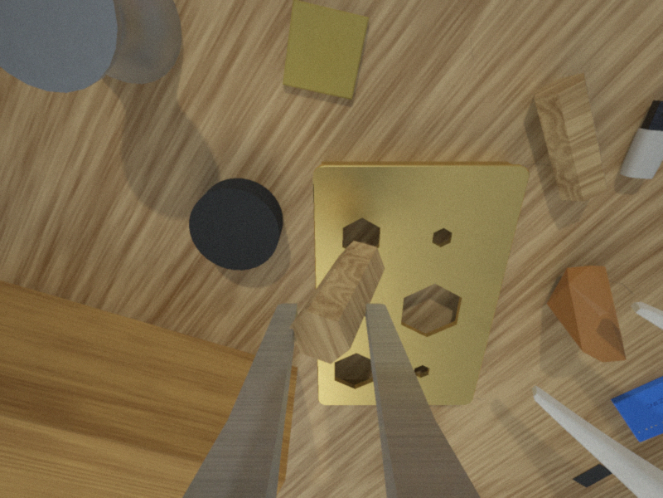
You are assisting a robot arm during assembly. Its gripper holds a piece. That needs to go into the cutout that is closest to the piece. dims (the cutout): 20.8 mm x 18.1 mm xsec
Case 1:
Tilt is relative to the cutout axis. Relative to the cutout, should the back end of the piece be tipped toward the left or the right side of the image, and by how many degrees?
Toward the right side, 19 degrees
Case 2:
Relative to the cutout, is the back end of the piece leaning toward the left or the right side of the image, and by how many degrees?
Toward the left side, 19 degrees
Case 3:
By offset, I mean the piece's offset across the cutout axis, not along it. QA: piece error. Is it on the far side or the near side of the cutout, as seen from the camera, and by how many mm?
Far side, 0.9 mm
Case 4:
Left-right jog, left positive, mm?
-1.5 mm
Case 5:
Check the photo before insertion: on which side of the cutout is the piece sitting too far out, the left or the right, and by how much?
The left, 1.5 mm
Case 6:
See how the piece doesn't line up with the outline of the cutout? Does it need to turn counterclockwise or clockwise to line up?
clockwise
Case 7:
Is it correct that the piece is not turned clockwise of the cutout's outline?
Yes
